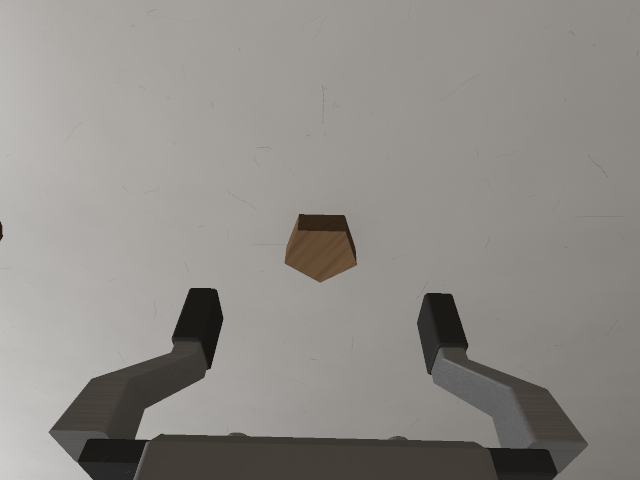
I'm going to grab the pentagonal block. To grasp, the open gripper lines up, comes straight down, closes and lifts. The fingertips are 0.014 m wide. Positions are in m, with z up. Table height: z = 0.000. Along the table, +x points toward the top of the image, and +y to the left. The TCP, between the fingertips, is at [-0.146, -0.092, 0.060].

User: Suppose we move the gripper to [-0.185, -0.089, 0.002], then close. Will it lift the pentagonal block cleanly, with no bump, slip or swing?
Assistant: No.

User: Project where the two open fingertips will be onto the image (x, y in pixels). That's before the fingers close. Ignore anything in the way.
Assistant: [250, 269] and [383, 271]

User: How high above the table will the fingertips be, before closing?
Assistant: 0.002 m

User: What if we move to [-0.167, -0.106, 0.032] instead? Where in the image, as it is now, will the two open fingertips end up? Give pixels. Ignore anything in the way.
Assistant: [274, 288] and [433, 292]

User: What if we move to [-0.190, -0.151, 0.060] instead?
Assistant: [378, 377] and [544, 381]

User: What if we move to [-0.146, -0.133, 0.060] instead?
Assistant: [337, 306] and [537, 311]

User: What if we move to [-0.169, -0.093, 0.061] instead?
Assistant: [232, 346] and [412, 350]
